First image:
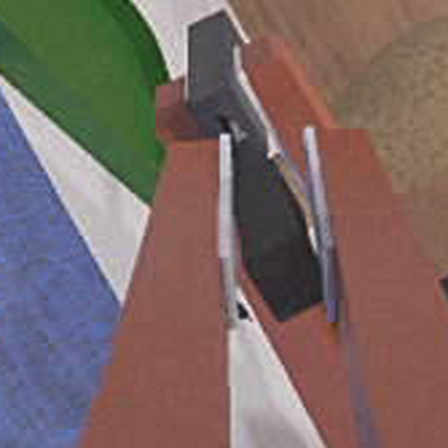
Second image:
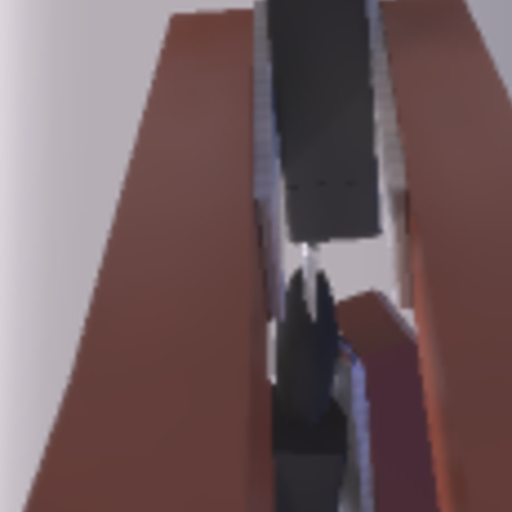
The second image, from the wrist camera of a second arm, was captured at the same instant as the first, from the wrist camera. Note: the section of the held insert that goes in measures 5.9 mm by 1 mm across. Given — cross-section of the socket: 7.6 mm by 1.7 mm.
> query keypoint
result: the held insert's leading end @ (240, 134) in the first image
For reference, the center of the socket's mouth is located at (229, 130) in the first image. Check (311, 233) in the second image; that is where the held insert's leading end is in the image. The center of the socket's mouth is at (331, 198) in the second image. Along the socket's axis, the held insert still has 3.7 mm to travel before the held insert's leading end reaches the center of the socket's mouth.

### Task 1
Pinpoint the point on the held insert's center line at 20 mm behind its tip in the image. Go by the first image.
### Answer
(262, 198)

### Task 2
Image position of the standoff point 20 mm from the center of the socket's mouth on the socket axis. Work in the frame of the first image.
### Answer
(235, 200)

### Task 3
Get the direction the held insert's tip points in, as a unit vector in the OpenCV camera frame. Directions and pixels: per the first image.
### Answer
[-0.18, -0.44, 0.88]

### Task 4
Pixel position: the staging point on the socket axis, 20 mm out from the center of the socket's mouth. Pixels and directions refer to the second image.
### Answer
(346, 383)

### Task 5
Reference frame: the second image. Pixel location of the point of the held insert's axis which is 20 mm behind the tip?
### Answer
(302, 413)

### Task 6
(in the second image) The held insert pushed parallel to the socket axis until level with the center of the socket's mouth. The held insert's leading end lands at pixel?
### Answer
(308, 197)

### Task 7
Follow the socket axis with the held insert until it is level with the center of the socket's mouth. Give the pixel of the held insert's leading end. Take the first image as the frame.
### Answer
(239, 122)

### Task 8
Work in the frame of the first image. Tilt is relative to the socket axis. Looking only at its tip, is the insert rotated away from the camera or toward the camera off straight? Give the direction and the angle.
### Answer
Away from the camera, 3°

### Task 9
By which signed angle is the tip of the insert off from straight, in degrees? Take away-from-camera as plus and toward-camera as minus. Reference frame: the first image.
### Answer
+3°

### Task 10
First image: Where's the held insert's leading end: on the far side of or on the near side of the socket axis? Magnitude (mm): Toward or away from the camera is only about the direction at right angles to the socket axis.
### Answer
1.2 mm to the near side

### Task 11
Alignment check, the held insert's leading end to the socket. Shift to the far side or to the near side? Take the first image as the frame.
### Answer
far side

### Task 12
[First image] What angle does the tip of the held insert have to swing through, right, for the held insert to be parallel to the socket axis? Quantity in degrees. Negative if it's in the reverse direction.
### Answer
6

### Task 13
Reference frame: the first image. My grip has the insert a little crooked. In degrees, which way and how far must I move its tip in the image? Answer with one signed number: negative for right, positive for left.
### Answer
-6°

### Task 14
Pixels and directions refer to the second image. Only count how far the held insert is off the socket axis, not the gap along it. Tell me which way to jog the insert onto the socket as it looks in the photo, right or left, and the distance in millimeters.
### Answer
Right, 1.9 millimeters
